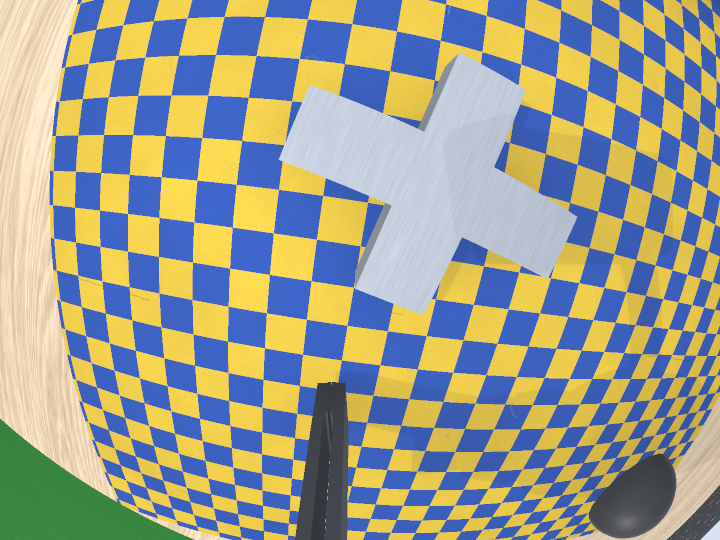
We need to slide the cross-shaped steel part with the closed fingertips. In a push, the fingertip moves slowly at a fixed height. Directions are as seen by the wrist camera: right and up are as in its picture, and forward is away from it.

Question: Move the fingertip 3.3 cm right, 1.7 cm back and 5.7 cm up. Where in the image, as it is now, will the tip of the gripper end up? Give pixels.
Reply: [442, 235]

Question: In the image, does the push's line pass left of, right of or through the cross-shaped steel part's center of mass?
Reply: Right of it

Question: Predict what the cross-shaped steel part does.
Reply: It slides, and turns counterclockwise by about 15° (seen from above).
